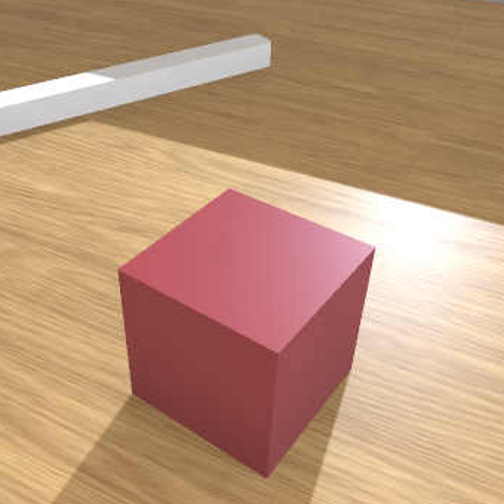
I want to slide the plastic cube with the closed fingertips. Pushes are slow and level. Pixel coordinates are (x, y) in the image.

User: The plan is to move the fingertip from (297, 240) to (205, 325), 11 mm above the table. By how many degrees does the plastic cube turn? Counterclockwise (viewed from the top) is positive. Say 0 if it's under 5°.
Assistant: 32
